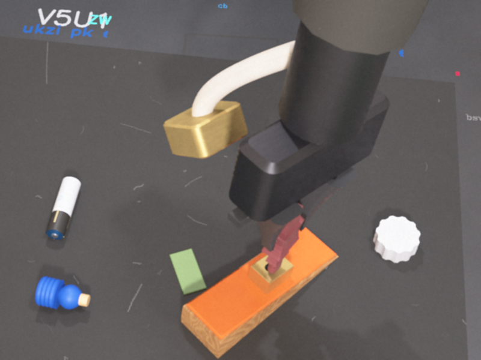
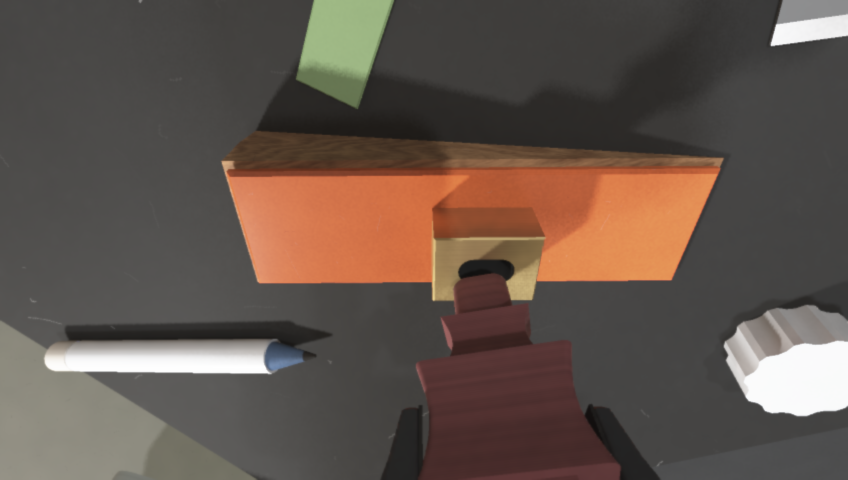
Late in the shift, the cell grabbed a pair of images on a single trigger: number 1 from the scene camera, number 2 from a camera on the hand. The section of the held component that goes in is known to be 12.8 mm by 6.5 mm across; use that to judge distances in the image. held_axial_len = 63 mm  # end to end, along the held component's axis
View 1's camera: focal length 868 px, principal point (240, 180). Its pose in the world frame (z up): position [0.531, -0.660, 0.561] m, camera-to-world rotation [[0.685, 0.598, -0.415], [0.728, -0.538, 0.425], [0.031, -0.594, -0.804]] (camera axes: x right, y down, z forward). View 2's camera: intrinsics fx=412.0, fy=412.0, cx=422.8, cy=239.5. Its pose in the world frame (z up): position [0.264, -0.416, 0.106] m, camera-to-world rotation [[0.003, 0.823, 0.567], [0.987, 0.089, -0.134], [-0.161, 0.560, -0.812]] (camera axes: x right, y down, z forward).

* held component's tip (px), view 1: (274, 267)
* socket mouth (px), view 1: (272, 265)
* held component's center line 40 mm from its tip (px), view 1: (284, 231)
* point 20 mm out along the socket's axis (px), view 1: (277, 248)
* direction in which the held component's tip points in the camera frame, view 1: [-0.14, 0.68, 0.72]
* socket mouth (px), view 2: (486, 271)
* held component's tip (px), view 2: (479, 285)
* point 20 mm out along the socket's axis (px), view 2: (499, 334)
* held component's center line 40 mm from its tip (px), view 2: (508, 448)
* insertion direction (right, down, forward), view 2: [-0.01, -0.57, 0.82]
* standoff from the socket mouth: 2 mm
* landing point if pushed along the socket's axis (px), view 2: (478, 280)
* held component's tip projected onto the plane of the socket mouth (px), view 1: (273, 269)
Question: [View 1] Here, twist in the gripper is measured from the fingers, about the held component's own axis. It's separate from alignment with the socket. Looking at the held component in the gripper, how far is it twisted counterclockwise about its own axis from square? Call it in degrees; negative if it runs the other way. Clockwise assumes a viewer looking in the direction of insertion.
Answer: 12.4
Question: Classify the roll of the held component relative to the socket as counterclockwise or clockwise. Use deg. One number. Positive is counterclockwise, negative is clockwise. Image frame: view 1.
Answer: 11.8
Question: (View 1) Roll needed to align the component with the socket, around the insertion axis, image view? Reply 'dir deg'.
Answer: cw 11.8
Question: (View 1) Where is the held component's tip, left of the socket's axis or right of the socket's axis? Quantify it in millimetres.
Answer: right, 1 mm
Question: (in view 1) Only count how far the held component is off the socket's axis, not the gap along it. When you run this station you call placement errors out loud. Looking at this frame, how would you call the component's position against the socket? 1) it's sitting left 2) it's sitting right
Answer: 2
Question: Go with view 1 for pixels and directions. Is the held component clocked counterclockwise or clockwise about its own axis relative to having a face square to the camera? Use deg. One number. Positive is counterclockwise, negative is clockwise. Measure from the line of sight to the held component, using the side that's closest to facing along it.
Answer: -20.6
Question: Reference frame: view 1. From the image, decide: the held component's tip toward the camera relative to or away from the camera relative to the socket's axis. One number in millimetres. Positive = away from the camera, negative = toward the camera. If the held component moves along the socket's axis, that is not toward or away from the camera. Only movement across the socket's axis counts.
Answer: -3
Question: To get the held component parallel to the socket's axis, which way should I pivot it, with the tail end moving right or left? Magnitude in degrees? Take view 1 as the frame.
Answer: right, 0.9°
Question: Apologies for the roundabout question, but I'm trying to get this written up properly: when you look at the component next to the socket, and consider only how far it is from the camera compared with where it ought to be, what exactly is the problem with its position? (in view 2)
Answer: It's too far from the camera
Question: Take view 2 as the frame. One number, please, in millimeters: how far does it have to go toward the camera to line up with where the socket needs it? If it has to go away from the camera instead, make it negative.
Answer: +2 mm
